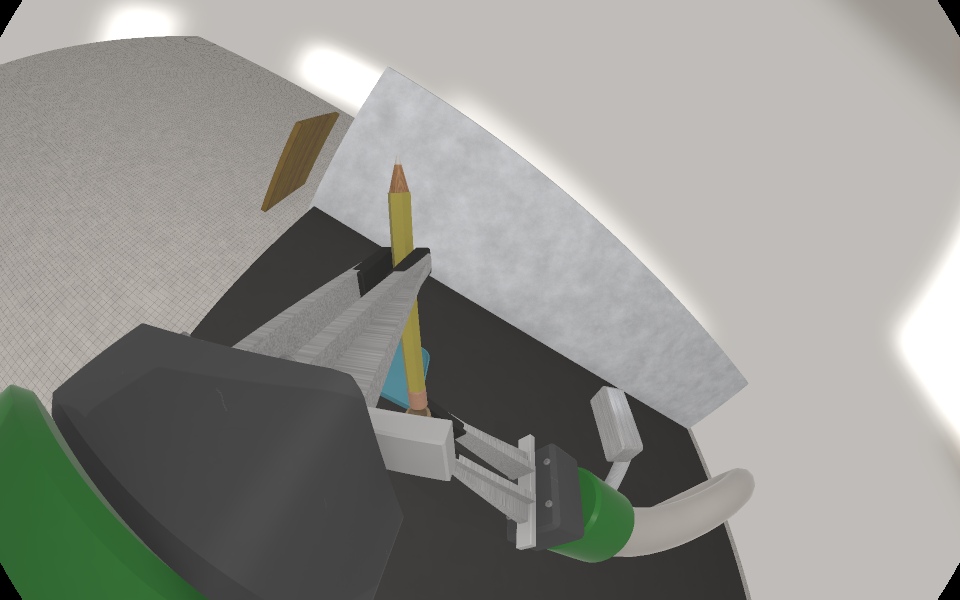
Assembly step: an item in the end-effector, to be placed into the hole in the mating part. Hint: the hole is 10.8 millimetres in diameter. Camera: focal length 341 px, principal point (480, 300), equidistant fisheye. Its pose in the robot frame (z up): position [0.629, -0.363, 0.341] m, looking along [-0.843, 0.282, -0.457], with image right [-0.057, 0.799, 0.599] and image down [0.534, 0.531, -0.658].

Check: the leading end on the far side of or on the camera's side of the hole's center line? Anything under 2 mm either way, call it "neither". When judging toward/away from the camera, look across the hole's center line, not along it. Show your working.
Leading end at (418, 405), hole at (417, 413)
Gap along the axis ≈ 1.7 mm
Pushed straight in, it lands at (419, 407)
Its miss has a component of 5.7 px away from the camera
Scale that way ≈ 1.38 px/mm
Offset = 5.7 / 1.38 = 4.1 mm
Final answer: Far side
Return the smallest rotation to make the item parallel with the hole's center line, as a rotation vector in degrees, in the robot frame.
[1, 7, 6]
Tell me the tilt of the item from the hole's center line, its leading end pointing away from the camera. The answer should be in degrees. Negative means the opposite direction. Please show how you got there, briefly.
If it were straight, the item would be seen about 41° from end-on
It's seen about 50° from end-on
Its rear end leans 50 - 41 = 9° away from the camera, so its leading end points towards the camera
Final answer: -9
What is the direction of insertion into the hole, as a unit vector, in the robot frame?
[0.00, 0.62, -0.78]
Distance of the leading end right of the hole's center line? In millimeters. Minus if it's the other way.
1.6
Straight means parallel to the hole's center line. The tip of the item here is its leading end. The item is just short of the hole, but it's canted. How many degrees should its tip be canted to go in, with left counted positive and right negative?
-4°
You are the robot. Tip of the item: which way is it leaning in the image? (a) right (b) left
b
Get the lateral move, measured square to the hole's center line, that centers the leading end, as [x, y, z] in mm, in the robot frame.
[4.4, 0.0, 0.0]
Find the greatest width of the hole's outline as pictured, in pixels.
20
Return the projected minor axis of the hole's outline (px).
15
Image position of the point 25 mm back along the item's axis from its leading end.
(413, 368)
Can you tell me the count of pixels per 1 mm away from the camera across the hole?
1.4
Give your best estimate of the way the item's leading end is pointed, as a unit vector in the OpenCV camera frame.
[0.00, 0.92, 0.39]
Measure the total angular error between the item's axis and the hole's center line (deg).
9
